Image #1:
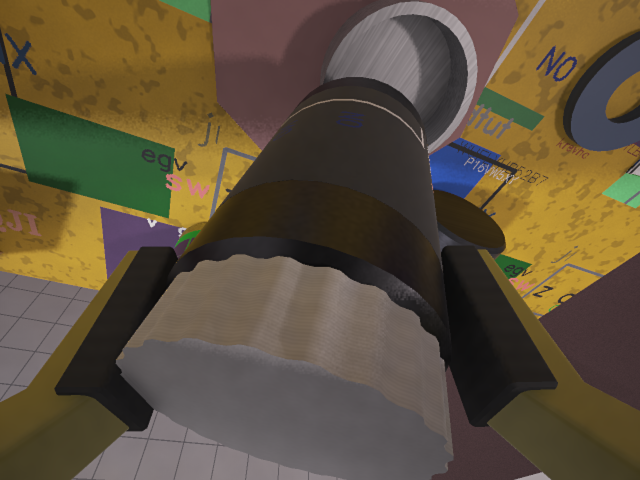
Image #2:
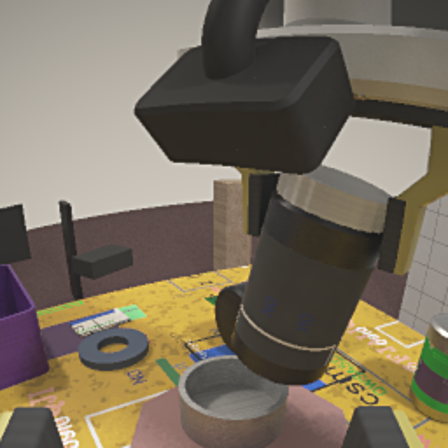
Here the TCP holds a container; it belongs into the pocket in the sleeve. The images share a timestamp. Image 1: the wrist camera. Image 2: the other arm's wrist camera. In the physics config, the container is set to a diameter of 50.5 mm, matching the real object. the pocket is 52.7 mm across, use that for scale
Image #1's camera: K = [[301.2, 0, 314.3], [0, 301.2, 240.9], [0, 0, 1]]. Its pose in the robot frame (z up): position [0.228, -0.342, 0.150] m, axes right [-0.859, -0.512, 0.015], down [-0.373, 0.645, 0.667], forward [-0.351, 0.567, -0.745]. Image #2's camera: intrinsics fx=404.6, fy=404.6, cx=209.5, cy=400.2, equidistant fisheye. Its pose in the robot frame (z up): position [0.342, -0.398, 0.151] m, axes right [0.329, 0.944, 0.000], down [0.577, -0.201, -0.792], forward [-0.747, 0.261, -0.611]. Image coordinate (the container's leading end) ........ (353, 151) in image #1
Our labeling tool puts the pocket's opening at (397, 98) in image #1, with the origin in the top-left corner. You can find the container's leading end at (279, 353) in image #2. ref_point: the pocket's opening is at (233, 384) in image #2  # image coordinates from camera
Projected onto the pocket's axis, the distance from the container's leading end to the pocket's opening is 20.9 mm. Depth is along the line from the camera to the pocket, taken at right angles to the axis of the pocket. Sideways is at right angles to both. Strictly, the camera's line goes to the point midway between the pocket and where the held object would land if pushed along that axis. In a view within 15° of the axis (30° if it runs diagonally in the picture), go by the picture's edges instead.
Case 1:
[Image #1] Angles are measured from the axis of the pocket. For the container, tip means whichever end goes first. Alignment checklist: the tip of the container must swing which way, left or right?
left
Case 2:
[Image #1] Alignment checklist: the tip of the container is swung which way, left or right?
right
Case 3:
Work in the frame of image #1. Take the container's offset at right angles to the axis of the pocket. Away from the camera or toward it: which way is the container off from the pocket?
away
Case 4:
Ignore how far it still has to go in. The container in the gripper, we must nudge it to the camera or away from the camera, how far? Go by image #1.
To the camera, 1.2 mm.
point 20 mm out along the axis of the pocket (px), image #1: (410, 116)
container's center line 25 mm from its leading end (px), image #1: (343, 187)
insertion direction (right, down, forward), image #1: [-0.02, -0.67, 0.75]
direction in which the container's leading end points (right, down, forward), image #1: [0.22, -0.66, 0.72]
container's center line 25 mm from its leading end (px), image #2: (294, 313)
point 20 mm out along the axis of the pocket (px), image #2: (235, 351)
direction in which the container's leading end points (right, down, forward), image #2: [-0.18, 0.68, 0.71]
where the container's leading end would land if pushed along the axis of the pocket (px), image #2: (275, 386)
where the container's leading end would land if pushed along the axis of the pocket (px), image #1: (347, 129)
